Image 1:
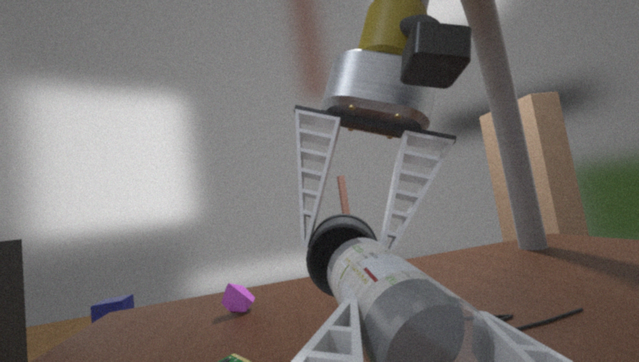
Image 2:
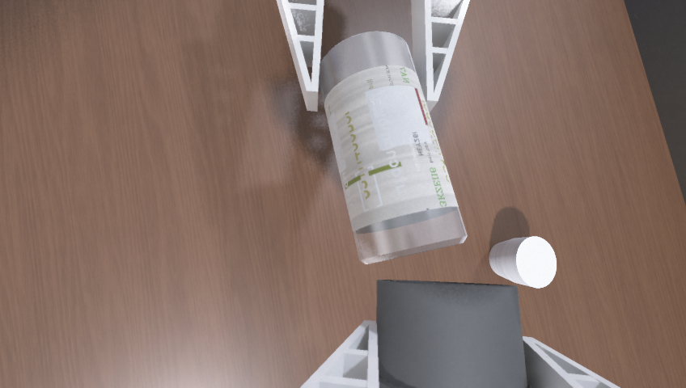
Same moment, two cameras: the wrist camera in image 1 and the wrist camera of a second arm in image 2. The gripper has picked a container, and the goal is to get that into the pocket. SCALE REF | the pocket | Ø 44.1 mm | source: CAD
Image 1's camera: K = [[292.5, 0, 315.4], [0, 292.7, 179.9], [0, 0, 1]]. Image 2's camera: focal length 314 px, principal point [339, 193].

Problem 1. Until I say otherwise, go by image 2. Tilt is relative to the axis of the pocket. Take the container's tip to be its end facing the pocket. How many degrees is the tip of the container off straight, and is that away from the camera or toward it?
5°, away from the camera
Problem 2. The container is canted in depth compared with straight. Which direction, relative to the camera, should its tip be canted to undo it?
Toward the camera
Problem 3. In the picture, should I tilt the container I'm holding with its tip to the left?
Yes
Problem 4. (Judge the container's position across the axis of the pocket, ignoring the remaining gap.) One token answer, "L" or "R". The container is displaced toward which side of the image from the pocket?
L
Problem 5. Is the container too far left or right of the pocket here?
left
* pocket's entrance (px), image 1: [343, 261]
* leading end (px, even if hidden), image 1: [360, 270]
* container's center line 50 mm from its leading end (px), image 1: [394, 310]
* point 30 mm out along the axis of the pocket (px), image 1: [342, 277]
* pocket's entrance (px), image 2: [442, 282]
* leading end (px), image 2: [413, 253]
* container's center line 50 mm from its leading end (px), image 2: [381, 134]
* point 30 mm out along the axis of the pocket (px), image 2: [439, 202]
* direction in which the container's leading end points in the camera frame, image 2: [0.21, 0.95, -0.23]
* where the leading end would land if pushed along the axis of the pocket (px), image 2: [413, 281]
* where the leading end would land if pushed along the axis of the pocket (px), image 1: [359, 265]
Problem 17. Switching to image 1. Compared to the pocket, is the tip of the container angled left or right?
Left.
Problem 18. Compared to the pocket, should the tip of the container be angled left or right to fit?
Right.
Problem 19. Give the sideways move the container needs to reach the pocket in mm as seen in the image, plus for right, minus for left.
-9.9 mm
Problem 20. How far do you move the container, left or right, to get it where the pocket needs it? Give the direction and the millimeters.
9.9 mm left
